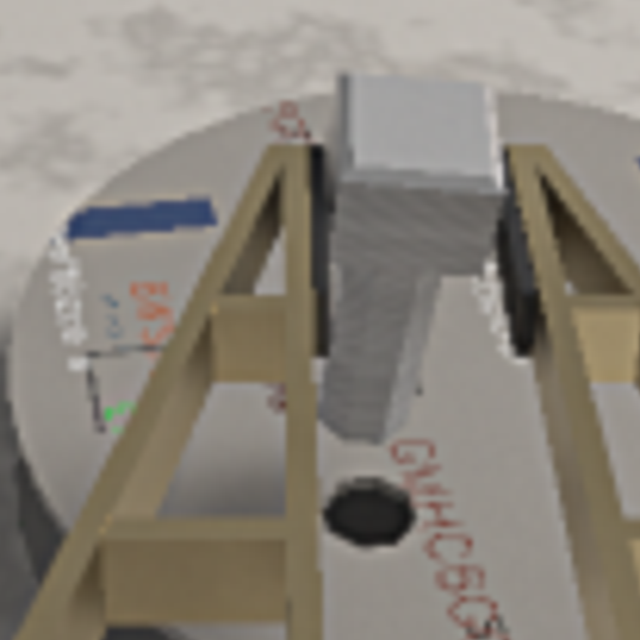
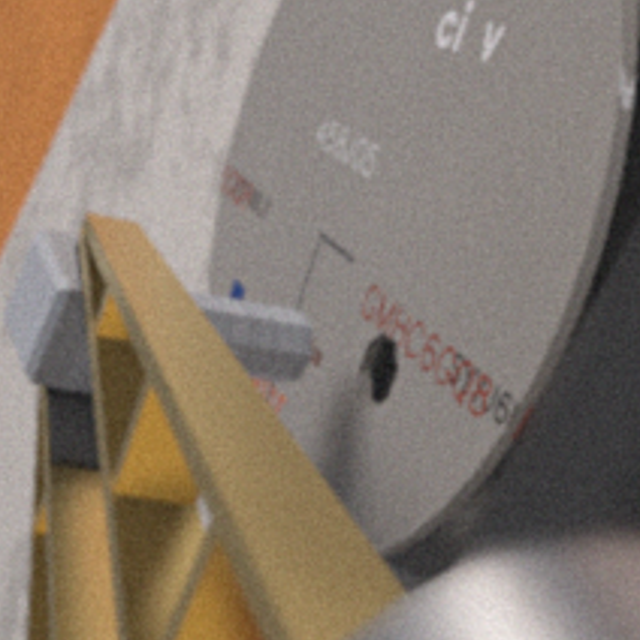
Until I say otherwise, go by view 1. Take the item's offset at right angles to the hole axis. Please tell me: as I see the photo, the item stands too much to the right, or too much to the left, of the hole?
Too much to the left
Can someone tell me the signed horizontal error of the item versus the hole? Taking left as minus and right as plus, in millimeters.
-2 mm
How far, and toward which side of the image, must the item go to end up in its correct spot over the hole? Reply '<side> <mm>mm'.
right 2mm
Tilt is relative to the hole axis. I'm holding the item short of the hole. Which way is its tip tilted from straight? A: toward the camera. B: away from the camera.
B
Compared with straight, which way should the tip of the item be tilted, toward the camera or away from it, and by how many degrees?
Toward the camera, 7°
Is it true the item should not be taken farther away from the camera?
Yes
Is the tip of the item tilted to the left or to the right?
The tip is tilted to the left.
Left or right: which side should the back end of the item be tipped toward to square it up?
Left
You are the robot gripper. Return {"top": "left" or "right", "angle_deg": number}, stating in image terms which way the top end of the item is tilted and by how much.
{"top": "right", "angle_deg": 5}
